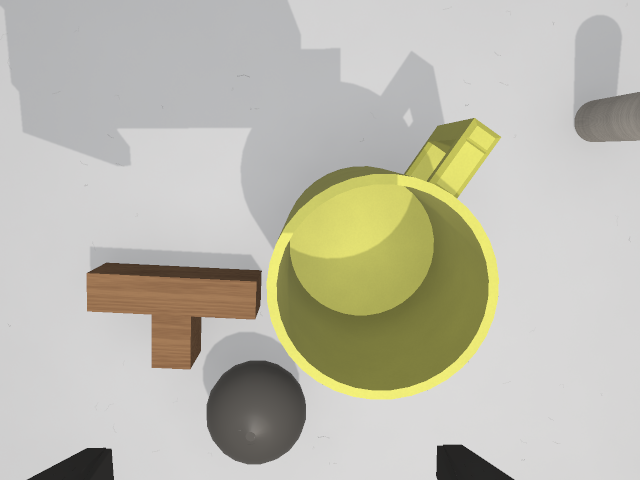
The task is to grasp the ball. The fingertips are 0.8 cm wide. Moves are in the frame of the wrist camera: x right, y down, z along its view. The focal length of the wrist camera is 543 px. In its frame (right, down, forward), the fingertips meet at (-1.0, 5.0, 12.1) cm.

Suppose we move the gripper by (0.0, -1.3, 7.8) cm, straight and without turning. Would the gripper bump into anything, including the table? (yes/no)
no

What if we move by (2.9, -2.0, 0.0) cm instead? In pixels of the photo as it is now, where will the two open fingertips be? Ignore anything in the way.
(243, 375) and (565, 372)

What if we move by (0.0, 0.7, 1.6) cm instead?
(137, 465) and (423, 462)
